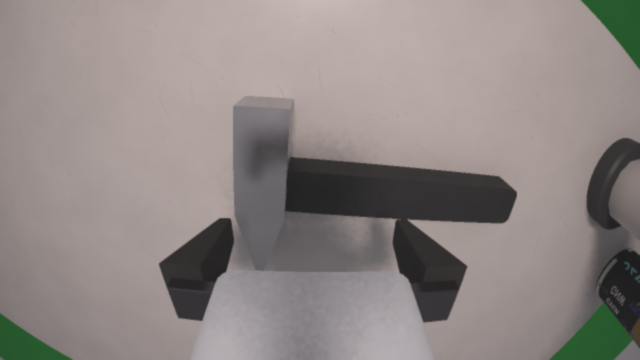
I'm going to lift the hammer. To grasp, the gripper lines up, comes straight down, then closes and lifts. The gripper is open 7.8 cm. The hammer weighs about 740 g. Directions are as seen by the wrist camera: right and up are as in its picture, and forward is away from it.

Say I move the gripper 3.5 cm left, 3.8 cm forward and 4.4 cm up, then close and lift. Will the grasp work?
Yes

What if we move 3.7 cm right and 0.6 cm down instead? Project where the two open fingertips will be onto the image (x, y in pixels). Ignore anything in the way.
[309, 244] and [462, 240]

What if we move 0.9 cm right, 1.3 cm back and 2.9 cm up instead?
[242, 169] and [419, 171]

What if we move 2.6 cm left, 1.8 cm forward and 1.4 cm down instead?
[198, 248] and [338, 252]

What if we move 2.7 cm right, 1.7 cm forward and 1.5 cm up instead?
[291, 198] and [435, 198]

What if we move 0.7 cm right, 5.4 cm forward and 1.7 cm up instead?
[265, 191] and [386, 192]

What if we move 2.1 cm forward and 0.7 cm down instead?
[243, 237] and [385, 238]

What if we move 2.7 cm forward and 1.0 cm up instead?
[245, 204] and [383, 205]

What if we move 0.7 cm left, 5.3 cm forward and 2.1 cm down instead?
[245, 249] and [364, 250]
